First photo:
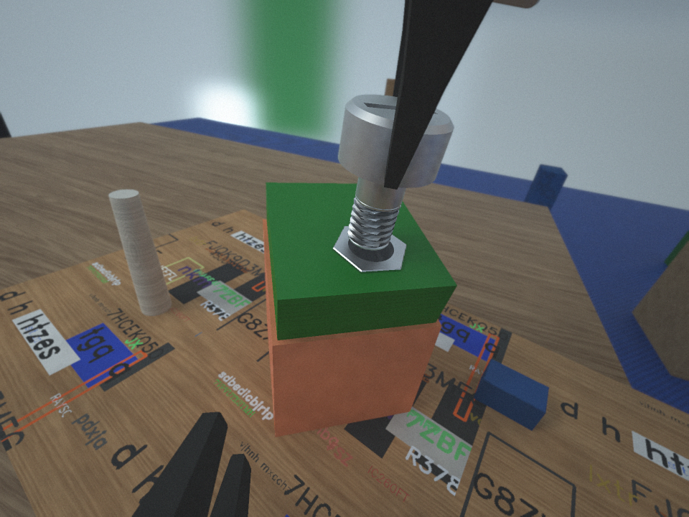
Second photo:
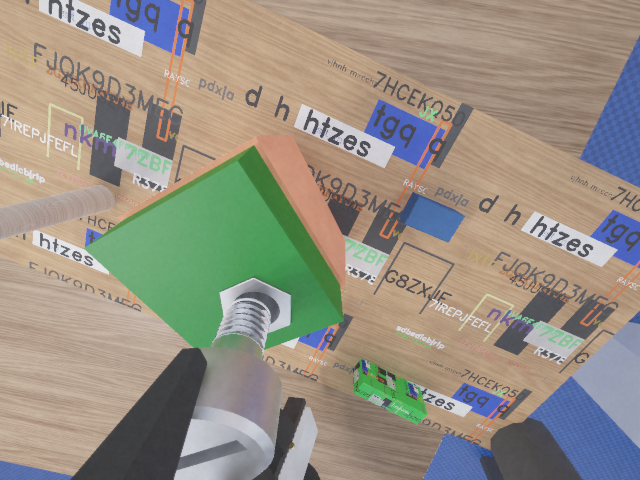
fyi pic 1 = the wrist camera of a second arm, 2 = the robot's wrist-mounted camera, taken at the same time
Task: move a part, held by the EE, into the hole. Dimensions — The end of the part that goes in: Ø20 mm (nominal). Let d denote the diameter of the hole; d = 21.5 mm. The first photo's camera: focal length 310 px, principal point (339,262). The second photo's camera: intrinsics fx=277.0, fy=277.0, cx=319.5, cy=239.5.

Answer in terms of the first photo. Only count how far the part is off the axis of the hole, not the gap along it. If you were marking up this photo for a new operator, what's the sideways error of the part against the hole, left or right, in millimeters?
Left, 2.2 mm
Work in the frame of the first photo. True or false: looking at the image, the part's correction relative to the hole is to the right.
True
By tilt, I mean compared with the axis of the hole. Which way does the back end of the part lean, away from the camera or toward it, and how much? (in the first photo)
Away from the camera, 3 degrees.
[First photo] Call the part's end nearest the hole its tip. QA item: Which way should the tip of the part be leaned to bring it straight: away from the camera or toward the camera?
The tip should be leaned 3° away from the camera.
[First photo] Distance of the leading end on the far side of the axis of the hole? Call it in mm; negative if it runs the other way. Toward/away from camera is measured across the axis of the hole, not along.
0.8
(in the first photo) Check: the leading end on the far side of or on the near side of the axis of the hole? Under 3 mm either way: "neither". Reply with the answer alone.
neither
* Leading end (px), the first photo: (368,237)
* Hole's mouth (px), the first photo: (371,245)
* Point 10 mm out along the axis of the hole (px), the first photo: (375,228)
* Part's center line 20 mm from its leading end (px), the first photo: (378,198)
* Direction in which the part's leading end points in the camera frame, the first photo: [-0.15, 0.76, 0.64]
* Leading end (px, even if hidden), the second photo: (249,314)
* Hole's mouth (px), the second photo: (256,309)
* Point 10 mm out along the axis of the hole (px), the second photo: (251,326)
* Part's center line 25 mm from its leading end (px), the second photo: (233,362)
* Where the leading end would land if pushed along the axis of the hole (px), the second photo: (251,308)
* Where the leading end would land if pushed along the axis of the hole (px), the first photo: (366,243)
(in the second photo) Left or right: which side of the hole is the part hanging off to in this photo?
left
